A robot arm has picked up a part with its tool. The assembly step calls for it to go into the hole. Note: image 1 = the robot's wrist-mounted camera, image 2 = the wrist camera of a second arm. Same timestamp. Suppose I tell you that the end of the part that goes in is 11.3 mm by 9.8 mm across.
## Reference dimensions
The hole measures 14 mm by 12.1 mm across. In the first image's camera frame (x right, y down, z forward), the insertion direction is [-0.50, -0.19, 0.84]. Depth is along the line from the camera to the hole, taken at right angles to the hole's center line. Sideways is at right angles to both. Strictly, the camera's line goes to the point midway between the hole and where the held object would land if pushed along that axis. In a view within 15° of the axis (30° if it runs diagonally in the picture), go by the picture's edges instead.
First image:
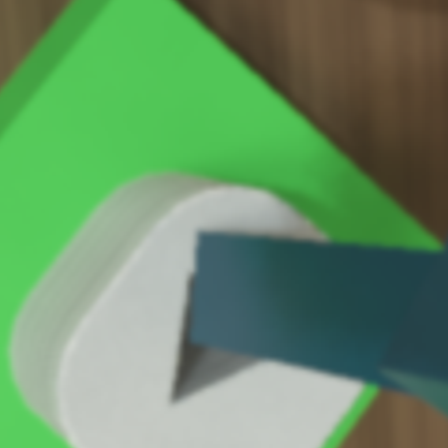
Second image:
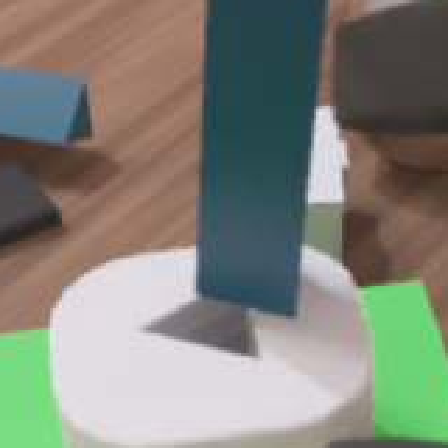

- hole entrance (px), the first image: (218, 342)
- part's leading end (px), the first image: (223, 287)
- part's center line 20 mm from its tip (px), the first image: (315, 301)
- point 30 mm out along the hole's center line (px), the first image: (340, 404)
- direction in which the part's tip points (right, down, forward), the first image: [-0.57, -0.11, 0.82]
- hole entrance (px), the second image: (214, 319)
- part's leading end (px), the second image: (254, 288)
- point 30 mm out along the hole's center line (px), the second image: (193, 81)
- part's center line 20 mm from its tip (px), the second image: (265, 136)
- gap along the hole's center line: 1 mm
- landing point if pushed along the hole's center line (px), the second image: (254, 292)
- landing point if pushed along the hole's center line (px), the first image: (221, 286)
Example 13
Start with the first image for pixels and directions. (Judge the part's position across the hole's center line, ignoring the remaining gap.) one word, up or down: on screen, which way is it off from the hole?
up
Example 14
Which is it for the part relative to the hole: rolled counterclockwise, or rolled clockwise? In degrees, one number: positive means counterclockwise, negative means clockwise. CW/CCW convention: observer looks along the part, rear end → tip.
4
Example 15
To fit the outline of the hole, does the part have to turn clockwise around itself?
yes
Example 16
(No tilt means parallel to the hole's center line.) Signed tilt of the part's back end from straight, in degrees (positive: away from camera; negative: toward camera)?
+2°
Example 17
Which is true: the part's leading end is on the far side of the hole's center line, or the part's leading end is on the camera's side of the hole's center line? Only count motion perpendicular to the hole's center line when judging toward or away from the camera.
camera's side
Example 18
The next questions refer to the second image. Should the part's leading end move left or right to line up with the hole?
left
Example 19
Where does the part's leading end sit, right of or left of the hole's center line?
right
